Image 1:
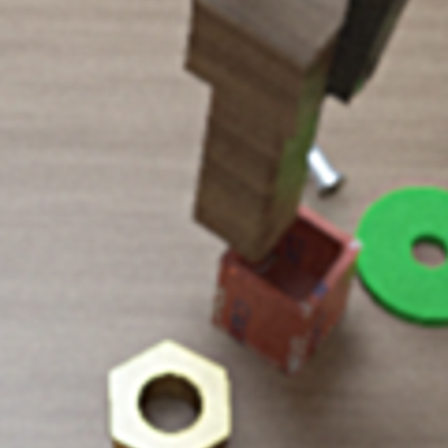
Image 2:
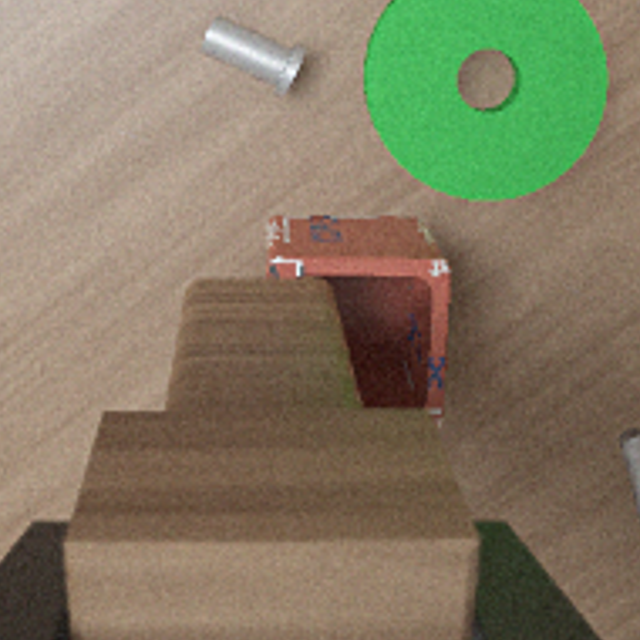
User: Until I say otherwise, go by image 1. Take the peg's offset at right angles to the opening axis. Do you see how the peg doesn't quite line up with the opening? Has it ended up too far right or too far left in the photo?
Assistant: It's ended up too far left.

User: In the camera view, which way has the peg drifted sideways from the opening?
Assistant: To the left

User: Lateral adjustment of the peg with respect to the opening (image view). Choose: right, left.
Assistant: Right

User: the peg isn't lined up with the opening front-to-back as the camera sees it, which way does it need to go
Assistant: forward, toward the camera

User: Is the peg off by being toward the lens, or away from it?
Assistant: Away from the lens, 8.1 mm.
